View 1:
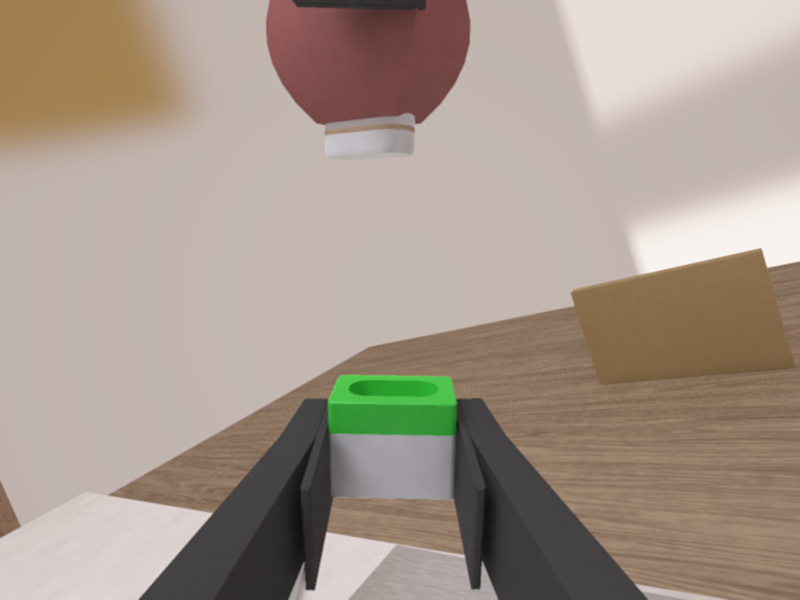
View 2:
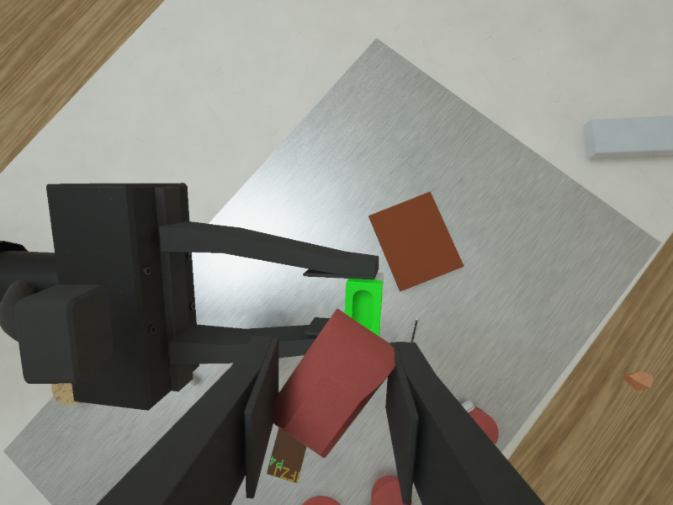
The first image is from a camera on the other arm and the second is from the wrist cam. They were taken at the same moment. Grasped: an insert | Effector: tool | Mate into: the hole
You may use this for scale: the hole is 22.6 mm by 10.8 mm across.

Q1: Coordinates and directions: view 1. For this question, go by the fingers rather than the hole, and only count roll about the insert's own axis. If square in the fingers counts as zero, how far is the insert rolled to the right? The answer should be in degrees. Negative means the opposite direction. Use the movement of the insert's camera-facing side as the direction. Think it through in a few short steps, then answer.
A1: Across its leading end, its midline runs from (333, 158) to (407, 153)
Square in the fingers, that would run from (323, 156) to (414, 156)
So it's rolled about 31° to the left
Final answer: -31
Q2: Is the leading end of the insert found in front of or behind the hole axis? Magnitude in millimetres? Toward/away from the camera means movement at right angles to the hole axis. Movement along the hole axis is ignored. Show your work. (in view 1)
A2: View 1: leading end at (368, 156), hole at (393, 388)
View 2: leading end at (344, 345), hole at (362, 311)
Let g be the gap along the axis, d the offset away from view 1's camera, and s the offset to the right in view 1
s ≈ -5.8 mm
In view 1 it looks 51.4 mm out along the axis: 0.93 g + 0.37 d + 0.01 s = 51.4
In view 2 it looks -3.3 mm across the axis (right is positive): 0.97 d + 0.26 s = -3.3
Solving: g = 56.1 mm, d = -1.8 mm
Final answer: 1.8 mm in front
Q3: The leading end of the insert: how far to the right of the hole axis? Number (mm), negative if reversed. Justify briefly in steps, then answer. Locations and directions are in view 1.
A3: Leading end at (368, 156), hole at (393, 388)
Gap along the axis ≈ 56.0 mm
Pushed straight in, it lands at (370, 391)
Its miss has a component of 23.2 px to the left
Scale that way ≈ 4.0 px/mm
Offset = 23.2 / 4.0 = 5.8 mm
Final answer: -5.8
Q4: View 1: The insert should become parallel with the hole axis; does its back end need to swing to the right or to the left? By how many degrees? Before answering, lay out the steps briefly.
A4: Leading end at (368, 156)
20 mm back along its center line: (368, 61)
If it were straight, that would be at (368, 61)
The difference has a component of 0.0 px to the left
At about 4.6 px/mm, that's 0.0 / 4.6 = 0.0 mm
Its back end leans asin(0.0 / 20) = 0° that way
Final answer: 0°
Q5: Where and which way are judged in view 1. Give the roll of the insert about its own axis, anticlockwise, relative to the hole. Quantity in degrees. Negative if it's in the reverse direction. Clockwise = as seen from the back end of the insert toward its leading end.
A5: -31
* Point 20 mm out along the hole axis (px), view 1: (393, 310)
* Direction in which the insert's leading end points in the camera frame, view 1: [0.00, 0.98, 0.19]
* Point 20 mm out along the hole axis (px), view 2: (358, 325)
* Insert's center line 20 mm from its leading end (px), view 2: (335, 371)
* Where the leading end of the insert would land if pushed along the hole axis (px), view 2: (358, 300)
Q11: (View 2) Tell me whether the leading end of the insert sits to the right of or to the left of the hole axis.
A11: Left
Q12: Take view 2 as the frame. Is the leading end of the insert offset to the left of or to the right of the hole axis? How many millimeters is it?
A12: 3.5 mm left
